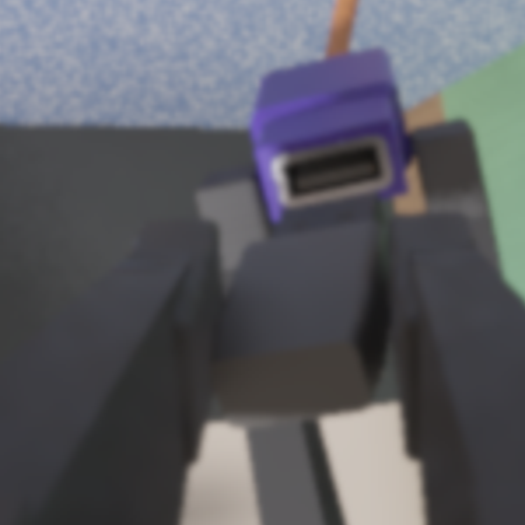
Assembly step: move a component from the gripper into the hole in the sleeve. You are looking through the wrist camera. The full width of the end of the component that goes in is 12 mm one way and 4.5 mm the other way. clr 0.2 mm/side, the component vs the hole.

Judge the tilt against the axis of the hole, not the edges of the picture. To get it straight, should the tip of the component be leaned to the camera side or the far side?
Lean it 8° to the far side.
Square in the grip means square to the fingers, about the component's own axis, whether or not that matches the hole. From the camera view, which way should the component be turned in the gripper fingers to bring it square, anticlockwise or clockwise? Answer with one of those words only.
clockwise
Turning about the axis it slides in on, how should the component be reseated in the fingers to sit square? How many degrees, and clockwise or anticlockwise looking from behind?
13 degrees clockwise
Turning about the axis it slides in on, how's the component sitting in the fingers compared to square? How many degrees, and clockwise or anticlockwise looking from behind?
13 degrees anticlockwise
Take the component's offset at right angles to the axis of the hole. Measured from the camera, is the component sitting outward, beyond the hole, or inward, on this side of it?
Outward
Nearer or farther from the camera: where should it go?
nearer
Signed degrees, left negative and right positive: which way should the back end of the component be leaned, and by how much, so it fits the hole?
+7°
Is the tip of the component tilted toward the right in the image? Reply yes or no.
yes
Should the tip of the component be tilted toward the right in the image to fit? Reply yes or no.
no
